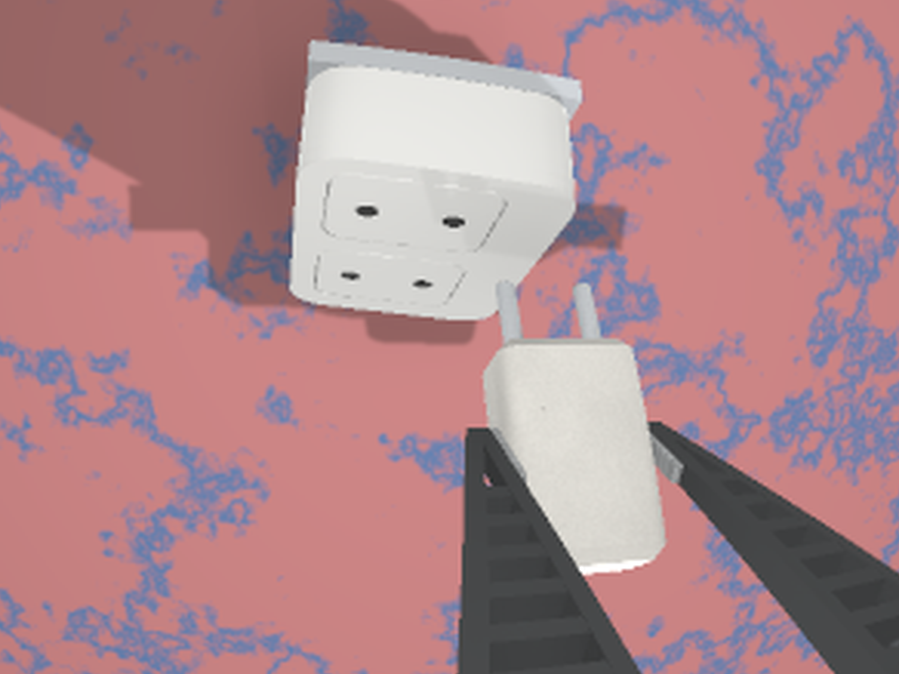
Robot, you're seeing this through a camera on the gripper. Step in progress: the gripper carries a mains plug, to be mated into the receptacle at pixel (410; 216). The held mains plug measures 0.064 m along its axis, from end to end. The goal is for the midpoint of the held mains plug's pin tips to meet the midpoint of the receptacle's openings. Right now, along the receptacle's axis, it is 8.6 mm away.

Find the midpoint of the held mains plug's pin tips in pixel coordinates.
(543, 285)
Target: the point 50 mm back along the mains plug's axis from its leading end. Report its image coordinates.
(578, 502)
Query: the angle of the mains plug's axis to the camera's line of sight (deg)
62°
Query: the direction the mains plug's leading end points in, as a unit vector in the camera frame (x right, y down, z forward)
[0.00, -0.90, 0.44]
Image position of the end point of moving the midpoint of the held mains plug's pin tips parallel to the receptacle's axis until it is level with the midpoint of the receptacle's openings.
(542, 250)
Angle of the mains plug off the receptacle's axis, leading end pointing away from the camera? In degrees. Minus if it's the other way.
6
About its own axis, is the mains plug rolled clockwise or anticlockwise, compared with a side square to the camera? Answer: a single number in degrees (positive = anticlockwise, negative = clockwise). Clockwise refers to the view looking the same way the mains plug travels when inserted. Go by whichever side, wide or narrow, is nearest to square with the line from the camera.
-25
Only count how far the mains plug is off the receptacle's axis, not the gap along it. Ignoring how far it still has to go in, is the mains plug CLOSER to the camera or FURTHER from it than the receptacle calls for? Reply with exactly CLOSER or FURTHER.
FURTHER
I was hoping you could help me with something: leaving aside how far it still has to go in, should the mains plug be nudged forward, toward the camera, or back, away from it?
forward
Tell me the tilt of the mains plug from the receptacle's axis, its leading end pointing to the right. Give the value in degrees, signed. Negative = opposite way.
-9
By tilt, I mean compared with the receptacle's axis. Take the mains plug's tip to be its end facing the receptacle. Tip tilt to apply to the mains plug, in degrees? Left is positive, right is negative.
-9°
